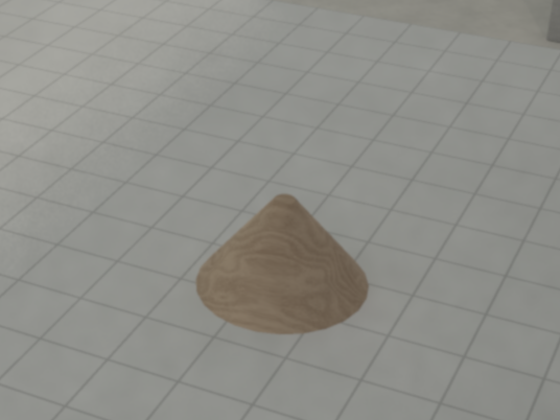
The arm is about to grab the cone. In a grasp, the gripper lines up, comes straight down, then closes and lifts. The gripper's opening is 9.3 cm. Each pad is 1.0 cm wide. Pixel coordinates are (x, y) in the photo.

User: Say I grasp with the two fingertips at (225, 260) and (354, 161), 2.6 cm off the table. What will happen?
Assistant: It slips out of the fingers as they lift.
